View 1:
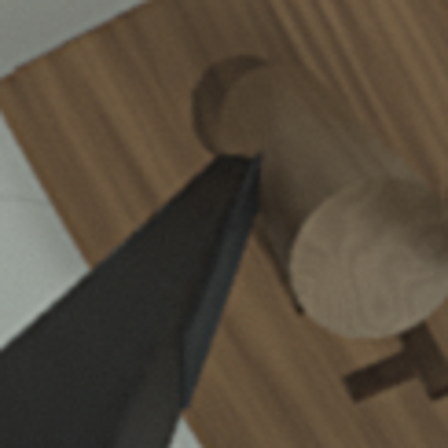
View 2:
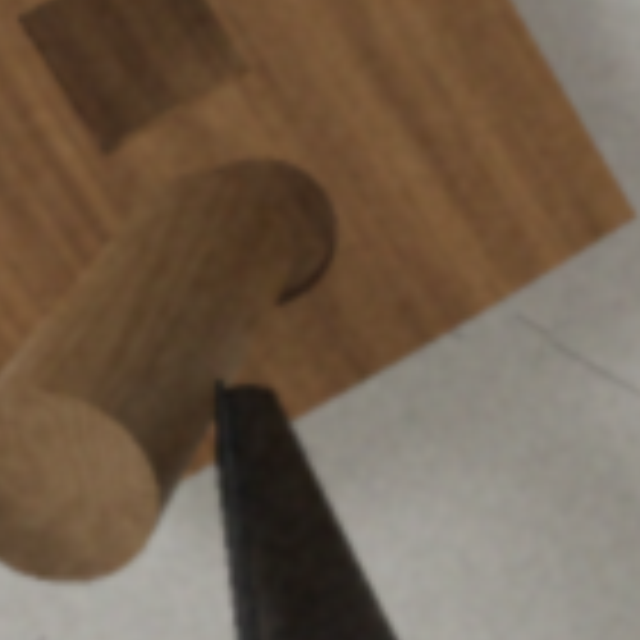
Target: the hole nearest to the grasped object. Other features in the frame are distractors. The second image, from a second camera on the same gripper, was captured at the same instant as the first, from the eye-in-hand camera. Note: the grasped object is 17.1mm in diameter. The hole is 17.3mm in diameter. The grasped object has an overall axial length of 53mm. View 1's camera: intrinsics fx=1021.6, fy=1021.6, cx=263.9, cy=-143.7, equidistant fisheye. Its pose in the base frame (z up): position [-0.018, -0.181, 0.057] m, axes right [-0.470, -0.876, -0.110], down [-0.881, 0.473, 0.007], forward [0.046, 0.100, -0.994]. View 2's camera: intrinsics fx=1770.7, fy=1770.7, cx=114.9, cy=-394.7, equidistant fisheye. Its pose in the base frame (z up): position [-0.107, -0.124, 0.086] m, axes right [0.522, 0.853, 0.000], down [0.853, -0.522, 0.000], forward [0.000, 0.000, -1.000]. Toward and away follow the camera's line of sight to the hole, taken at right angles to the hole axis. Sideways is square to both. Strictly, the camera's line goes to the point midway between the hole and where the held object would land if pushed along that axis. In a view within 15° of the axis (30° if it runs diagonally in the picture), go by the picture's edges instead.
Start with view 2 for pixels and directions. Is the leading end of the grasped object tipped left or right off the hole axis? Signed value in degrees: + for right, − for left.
+16
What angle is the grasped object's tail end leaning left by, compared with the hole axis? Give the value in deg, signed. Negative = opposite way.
+16
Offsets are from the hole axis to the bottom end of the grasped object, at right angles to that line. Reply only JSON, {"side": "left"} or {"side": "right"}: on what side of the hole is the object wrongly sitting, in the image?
{"side": "left"}
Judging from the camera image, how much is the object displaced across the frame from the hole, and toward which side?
5.1 mm toward the left
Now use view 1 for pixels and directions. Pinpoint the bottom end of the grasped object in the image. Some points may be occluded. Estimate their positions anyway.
(278, 119)
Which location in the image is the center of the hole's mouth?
(246, 112)
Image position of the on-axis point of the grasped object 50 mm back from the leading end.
(370, 249)
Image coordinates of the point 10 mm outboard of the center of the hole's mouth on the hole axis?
(237, 130)
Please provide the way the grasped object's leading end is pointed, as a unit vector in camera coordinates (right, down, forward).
[-0.17, -0.01, 0.99]
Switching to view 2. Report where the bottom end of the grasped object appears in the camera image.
(208, 249)
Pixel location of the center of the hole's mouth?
(256, 235)
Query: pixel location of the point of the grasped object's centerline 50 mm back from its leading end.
(59, 472)
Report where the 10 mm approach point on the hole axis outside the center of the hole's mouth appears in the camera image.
(263, 269)
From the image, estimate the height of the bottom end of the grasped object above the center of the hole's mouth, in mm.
3.5 mm
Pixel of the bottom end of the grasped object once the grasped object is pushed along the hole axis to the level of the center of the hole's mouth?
(206, 237)
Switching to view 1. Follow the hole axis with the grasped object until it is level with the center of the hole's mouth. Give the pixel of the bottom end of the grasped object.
(280, 113)
